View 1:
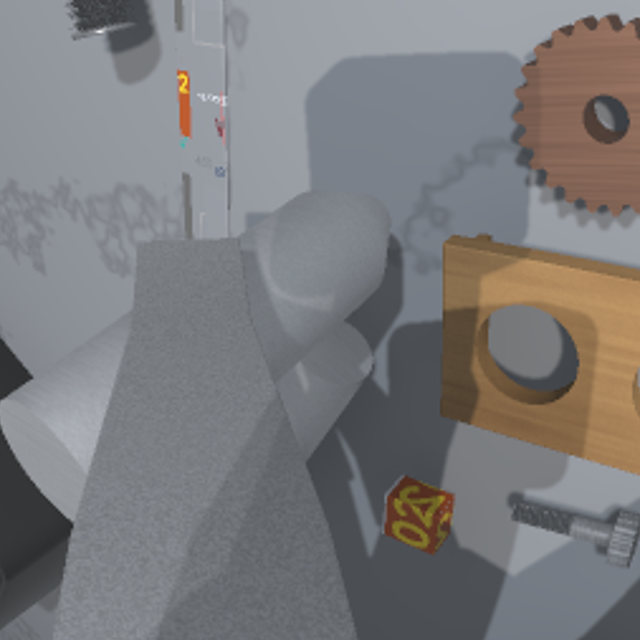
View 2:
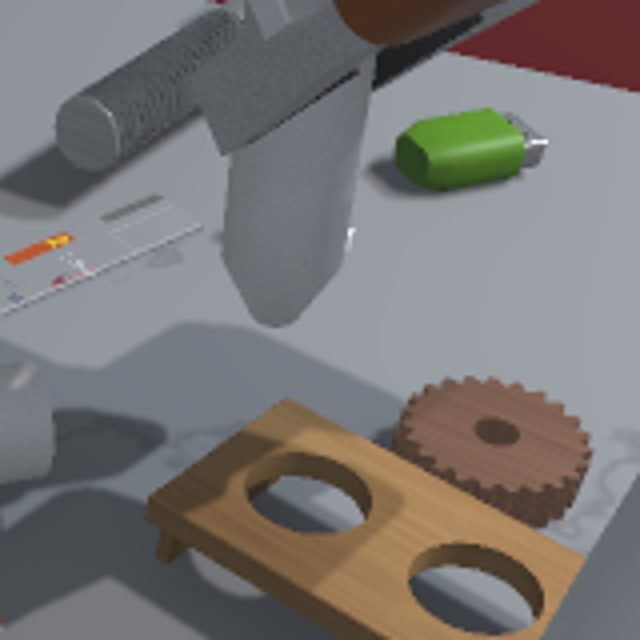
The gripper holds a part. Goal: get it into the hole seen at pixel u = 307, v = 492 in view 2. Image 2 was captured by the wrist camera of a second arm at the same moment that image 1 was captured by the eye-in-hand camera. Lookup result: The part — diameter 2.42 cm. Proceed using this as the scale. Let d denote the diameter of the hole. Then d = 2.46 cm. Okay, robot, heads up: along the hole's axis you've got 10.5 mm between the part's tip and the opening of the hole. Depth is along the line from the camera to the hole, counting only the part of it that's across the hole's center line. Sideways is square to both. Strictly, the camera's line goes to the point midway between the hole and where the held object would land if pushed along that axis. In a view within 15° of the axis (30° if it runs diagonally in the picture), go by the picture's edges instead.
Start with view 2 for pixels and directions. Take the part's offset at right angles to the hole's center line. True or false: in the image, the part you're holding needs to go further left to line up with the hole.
False

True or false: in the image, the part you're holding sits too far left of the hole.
True

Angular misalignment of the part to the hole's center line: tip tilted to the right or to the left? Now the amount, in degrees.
right, 4 degrees

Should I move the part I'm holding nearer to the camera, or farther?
I should move it nearer.

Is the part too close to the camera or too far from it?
Too far

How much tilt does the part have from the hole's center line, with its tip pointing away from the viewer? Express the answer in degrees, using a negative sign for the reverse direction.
4

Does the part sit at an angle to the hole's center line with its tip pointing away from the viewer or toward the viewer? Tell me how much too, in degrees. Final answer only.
away, 4 degrees
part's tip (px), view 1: (370, 215)
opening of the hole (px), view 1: (526, 356)
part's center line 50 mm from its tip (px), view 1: (212, 342)
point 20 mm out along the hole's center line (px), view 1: (492, 403)
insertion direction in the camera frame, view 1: [0.67, -0.41, 0.62]
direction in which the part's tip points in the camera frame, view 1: [0.67, -0.49, 0.55]
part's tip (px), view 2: (274, 312)
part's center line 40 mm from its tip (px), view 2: (296, 141)
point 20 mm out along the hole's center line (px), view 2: (330, 410)
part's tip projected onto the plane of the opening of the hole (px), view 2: (265, 354)
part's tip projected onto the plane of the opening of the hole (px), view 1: (393, 200)

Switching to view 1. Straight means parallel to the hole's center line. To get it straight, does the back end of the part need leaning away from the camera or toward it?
Toward the camera

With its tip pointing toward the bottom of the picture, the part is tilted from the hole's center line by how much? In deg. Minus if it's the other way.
-2

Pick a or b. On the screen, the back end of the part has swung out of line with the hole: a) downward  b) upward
a
